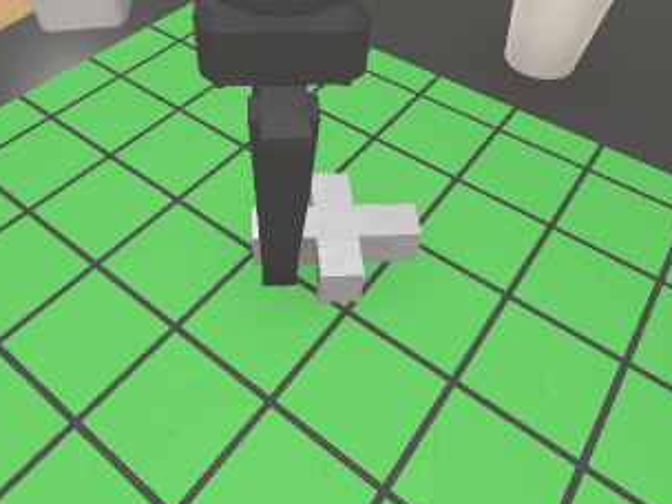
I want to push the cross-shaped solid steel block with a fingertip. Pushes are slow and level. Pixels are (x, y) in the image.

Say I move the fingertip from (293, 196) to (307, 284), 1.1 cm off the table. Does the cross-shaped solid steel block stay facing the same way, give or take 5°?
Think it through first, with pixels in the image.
In the image, it goes mostly down.
The center of mass is at (334, 234).
The push's line passes left of the center of mass.
Pushing down, left of the center of mass, turns it counterclockwise.
Answer: No
